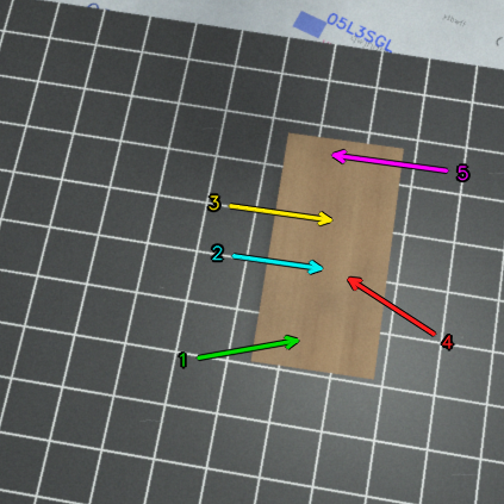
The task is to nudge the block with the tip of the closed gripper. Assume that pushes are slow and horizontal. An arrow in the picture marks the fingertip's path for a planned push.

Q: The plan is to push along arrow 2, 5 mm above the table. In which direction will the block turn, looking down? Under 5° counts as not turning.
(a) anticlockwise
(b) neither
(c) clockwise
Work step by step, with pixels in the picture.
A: The push goes from [234, 256] to [320, 268].
In the picture, it goes mostly right.
The center of mass is at [329, 263]. Projected to the push's height, it's at [328, 270].
The push's line passes through the center of mass.
Pushing right, through the center of mass, slides it with almost no turn.
Answer: b
